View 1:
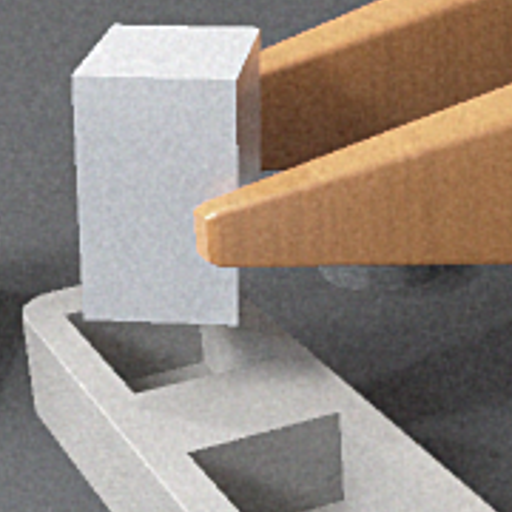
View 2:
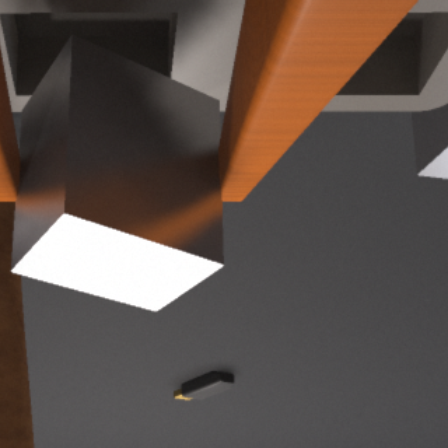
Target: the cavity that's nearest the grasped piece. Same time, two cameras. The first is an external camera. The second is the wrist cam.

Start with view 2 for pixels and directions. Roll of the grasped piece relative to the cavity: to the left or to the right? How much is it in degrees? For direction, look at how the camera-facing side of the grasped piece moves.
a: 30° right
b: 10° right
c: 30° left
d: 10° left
a
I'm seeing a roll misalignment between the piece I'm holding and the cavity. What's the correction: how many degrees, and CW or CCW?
30° CCW
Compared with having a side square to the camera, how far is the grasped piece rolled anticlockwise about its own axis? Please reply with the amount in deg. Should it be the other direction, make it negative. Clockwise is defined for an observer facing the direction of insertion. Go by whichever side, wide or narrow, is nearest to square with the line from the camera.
-29
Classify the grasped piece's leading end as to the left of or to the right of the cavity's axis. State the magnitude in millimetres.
right, 6 mm
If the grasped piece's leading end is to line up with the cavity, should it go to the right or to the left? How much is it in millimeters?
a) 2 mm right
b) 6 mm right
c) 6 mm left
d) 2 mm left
c
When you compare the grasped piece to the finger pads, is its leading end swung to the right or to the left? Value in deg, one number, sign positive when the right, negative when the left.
1
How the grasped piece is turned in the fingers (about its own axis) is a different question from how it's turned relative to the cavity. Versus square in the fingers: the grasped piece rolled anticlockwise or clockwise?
clockwise
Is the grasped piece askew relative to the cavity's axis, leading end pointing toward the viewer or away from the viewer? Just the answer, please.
away
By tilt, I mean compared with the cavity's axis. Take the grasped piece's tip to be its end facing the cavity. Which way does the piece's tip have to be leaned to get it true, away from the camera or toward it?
Toward
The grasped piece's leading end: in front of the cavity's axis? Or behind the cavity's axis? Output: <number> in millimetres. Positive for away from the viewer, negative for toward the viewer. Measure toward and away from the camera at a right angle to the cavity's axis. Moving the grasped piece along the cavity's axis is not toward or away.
0
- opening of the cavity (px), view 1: (167, 335)
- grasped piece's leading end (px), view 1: (176, 283)
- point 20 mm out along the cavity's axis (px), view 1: (156, 221)
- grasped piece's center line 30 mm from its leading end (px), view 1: (172, 96)
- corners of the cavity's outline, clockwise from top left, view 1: (63, 315), (197, 283), (279, 357), (134, 394)
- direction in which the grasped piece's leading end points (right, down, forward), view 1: [0.00, 0.91, 0.42]
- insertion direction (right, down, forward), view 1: [0.06, 0.89, 0.46]
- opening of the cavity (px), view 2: (90, 57)
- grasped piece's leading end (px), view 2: (119, 105)
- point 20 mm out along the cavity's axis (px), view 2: (89, 143)
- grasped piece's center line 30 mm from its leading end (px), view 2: (116, 235)
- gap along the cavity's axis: 11 mm
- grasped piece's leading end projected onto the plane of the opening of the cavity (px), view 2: (119, 56)
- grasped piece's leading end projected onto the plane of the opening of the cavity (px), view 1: (182, 348)
